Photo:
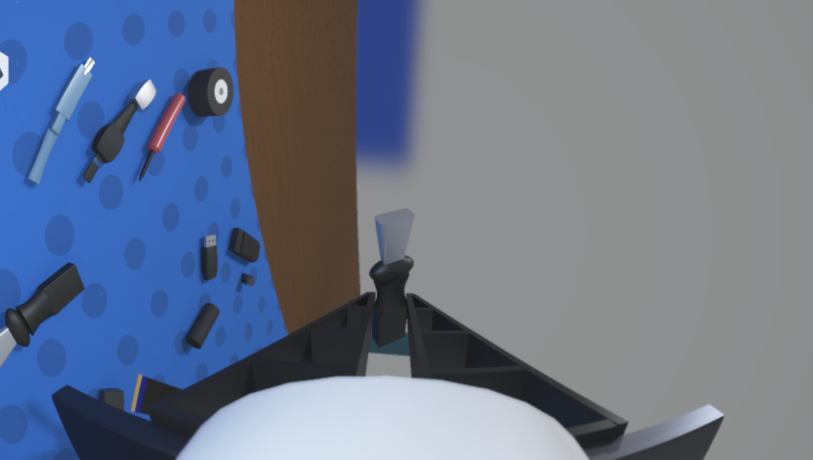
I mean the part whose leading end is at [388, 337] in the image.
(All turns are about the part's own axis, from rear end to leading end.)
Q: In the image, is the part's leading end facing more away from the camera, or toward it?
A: away
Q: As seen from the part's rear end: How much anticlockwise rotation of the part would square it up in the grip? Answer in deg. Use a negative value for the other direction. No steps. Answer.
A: -30
